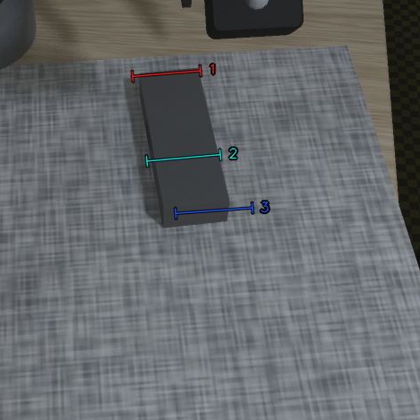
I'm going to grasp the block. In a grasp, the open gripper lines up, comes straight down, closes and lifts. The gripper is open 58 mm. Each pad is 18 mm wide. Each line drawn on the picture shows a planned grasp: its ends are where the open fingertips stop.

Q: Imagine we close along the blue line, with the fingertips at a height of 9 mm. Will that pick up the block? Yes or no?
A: No
